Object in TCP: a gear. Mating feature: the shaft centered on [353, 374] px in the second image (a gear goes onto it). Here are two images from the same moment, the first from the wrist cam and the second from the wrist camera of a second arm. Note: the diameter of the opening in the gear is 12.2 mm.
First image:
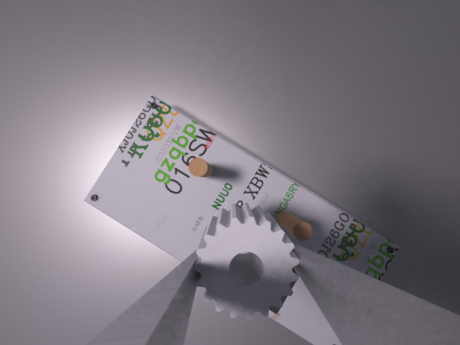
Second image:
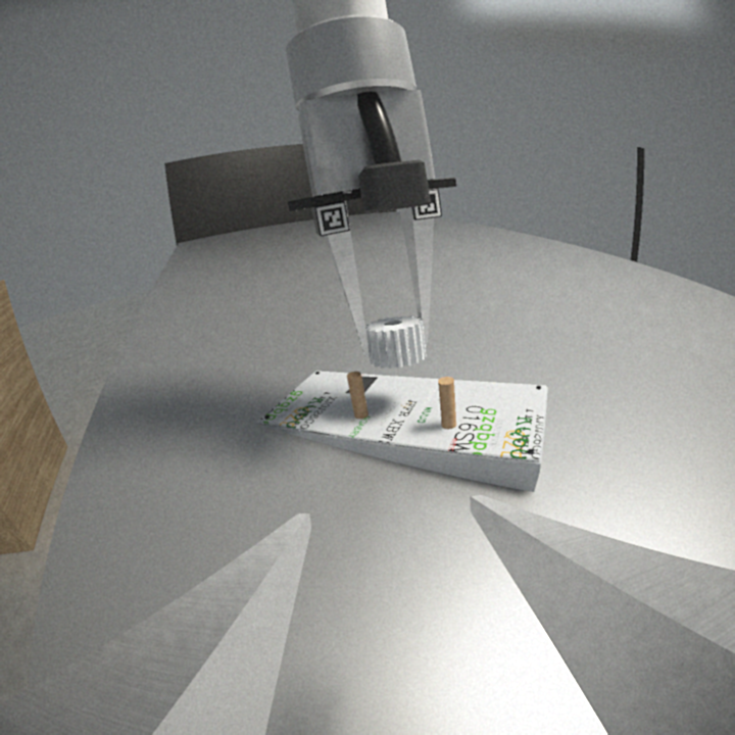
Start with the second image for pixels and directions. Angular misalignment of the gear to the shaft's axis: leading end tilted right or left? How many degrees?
Left, 1°
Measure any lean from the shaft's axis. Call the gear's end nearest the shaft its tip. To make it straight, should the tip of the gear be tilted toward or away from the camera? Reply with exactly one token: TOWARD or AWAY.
AWAY
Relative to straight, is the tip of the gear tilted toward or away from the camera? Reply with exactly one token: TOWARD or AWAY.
TOWARD
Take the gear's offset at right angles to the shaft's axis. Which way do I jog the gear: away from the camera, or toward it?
toward
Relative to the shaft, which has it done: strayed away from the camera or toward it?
away
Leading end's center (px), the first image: [242, 241]
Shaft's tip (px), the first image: [302, 231]
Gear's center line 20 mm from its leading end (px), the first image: [245, 263]
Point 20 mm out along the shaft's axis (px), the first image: [322, 245]
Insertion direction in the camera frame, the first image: [0.00, 0.04, 1.00]
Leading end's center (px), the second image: [397, 358]
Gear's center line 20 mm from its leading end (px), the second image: [394, 328]
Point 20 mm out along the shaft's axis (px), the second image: [348, 346]
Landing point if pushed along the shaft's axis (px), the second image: [398, 363]
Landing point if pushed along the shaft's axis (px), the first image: [241, 238]
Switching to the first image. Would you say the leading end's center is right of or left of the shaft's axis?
Left
